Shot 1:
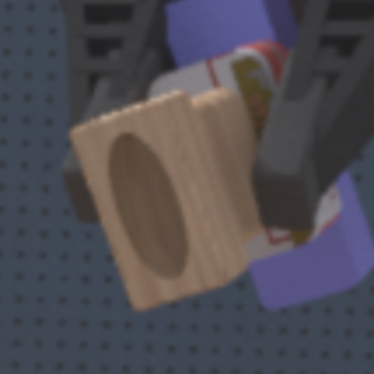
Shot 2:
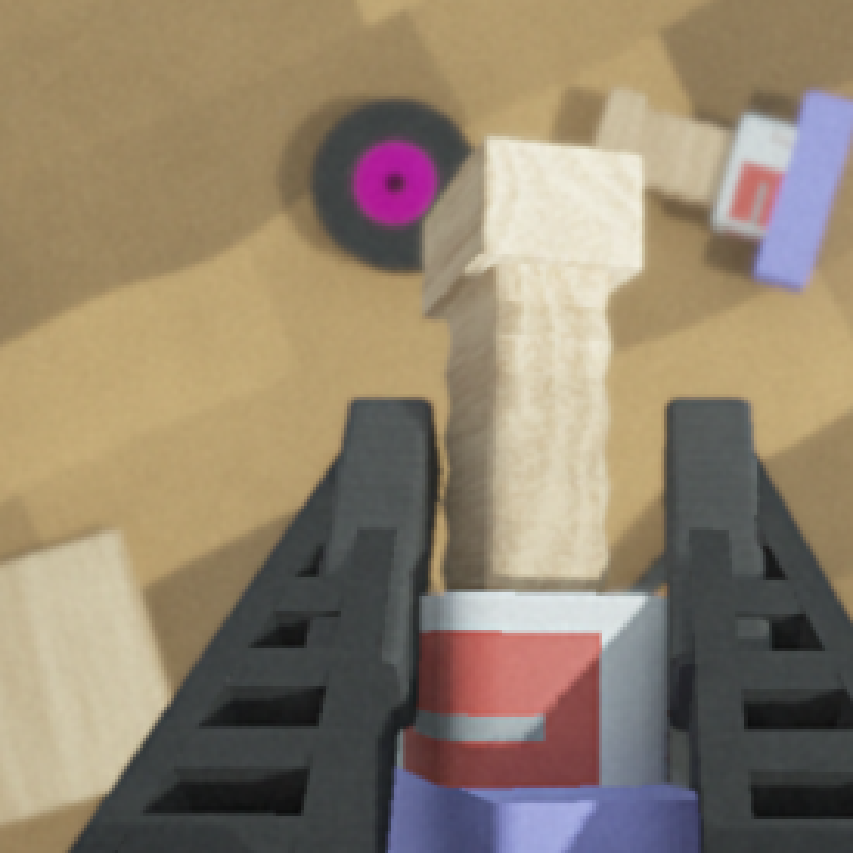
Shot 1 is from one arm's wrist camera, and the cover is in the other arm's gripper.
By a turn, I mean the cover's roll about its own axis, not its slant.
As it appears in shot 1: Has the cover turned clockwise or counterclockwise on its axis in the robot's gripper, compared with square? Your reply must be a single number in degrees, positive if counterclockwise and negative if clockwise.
19
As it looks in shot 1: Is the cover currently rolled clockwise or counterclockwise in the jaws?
Counterclockwise
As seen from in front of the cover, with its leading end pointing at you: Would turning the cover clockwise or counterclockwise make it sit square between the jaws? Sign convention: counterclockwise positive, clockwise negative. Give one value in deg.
-19
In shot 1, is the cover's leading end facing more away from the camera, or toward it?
Toward
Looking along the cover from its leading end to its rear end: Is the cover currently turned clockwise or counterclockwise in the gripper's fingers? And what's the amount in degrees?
Counterclockwise, 19 degrees
